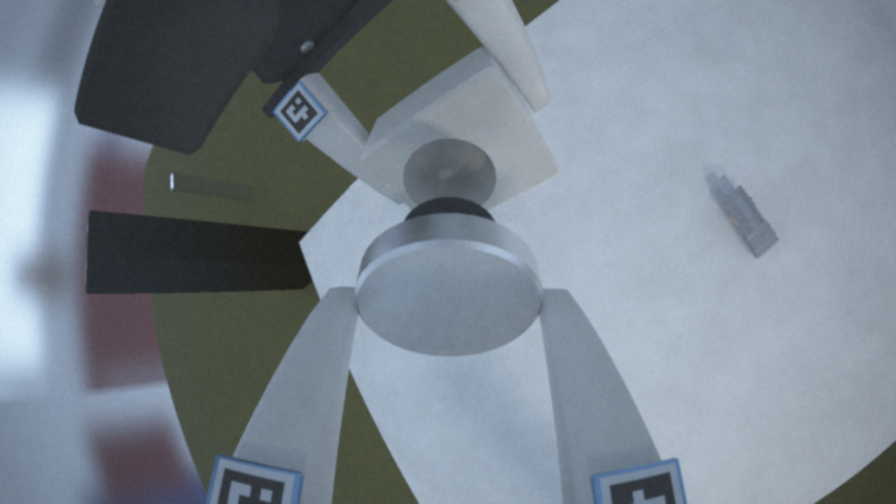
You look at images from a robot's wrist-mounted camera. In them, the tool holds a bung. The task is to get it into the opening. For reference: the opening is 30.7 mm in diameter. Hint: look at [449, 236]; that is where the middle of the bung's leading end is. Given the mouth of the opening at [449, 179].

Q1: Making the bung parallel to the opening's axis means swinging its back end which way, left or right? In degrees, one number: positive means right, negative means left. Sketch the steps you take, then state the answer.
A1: Leading end at [449, 236]
20 mm back along its center line: [448, 294]
If it were straight, that would be at [448, 294]
The difference has a component of 0.0 px left
At about 4.34 px/mm, that's 0.0 / 4.34 = 0.0 mm
Its back end leans asin(0.0 / 20) = 0° that way
So: 0
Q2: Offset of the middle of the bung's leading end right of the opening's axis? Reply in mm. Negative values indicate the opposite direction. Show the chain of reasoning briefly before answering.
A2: Leading end at [449, 236], opening at [449, 179]
Gap along the axis ≈ 27.5 mm
Pushed straight in, it lands at [449, 179]
Its miss has a component of 0.0 px left
Scale that way ≈ 3.05 px/mm
Offset = 0.0 / 3.05 = 0.0 mm
So: 0.0
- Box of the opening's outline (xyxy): [403, 138, 496, 216]
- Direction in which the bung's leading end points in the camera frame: [0.01, -0.70, 0.71]
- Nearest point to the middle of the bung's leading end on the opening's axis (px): [449, 236]
